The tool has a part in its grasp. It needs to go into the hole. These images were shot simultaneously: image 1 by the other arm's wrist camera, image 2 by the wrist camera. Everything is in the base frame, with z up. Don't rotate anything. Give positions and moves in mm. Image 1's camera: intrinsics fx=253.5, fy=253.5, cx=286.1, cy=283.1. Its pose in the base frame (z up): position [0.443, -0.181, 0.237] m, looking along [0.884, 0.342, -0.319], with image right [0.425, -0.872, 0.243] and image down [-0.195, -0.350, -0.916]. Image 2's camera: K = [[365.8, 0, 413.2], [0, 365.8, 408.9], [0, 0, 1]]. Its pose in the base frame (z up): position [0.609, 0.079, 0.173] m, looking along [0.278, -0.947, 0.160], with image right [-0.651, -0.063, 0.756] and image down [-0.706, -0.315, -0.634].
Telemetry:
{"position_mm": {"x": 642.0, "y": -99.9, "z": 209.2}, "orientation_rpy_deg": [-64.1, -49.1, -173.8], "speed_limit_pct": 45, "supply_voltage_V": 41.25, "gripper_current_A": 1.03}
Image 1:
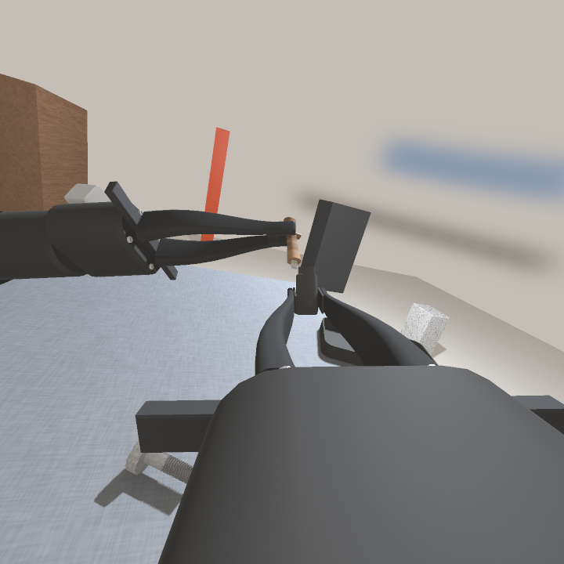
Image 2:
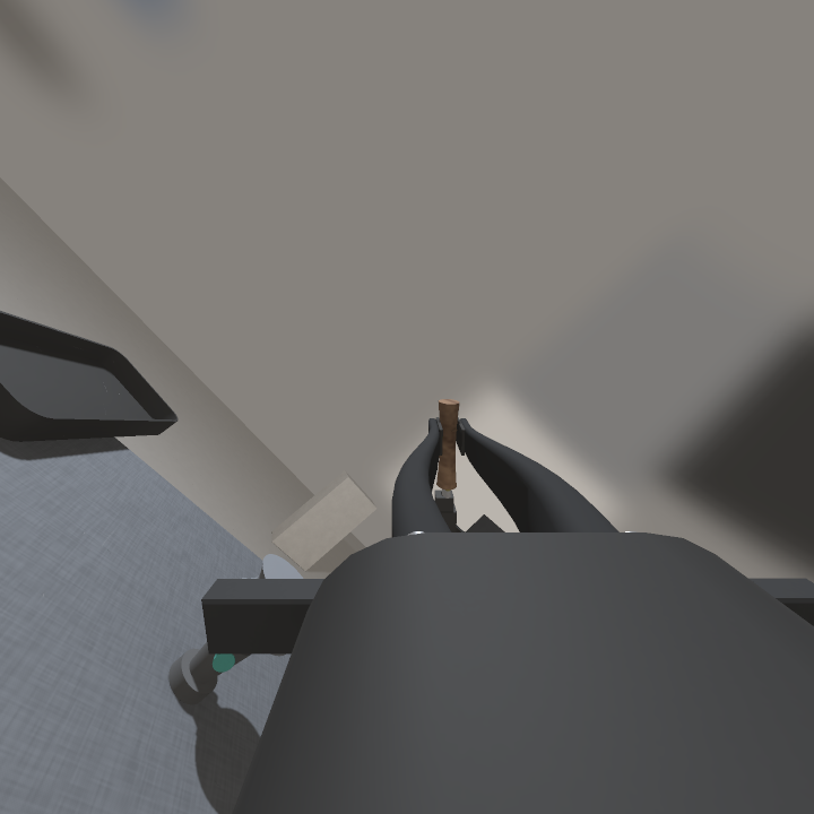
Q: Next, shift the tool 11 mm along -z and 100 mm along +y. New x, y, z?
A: {"x": 642.0, "y": 0.1, "z": 198.2}
